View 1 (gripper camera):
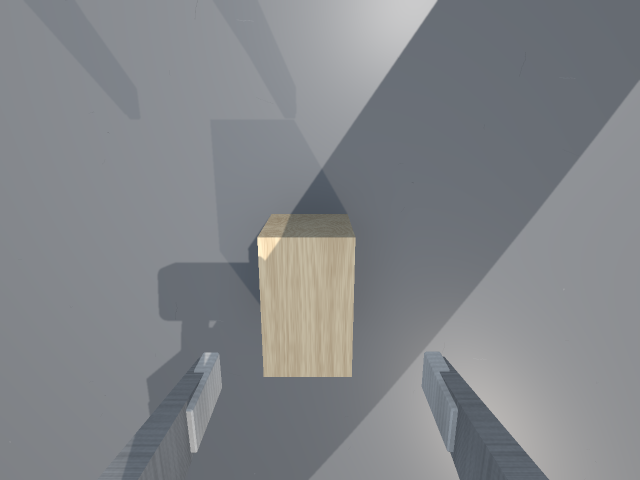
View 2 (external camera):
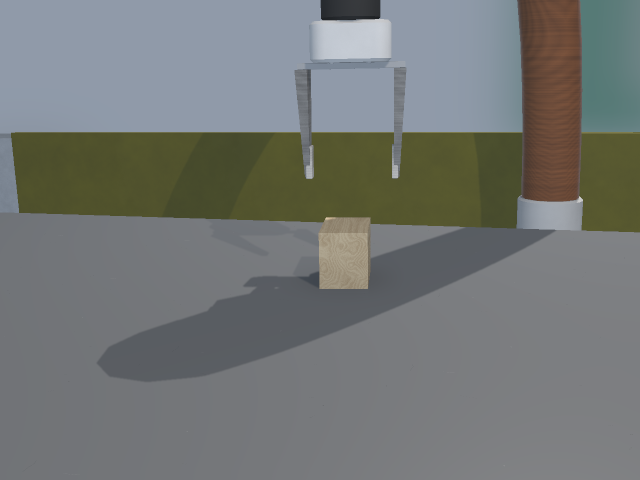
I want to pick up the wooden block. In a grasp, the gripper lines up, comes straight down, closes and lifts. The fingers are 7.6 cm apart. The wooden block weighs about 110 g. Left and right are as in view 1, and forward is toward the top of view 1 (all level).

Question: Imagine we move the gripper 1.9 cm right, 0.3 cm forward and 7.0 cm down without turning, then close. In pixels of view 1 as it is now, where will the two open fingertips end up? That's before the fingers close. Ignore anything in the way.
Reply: (287, 290) and (424, 289)

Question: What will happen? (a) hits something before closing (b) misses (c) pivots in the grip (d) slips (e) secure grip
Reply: a

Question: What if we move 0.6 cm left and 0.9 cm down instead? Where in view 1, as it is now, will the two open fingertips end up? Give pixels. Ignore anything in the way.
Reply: (211, 357) and (401, 356)

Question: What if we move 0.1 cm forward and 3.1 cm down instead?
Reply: (237, 328) and (405, 328)
